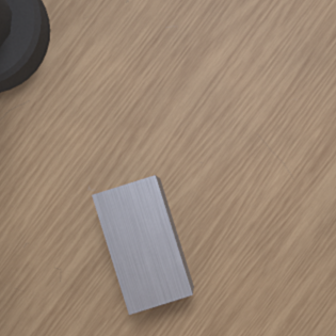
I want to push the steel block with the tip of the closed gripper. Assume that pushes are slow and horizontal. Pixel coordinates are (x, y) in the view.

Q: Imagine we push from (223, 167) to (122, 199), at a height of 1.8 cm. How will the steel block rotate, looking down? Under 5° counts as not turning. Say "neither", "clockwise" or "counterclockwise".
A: counterclockwise
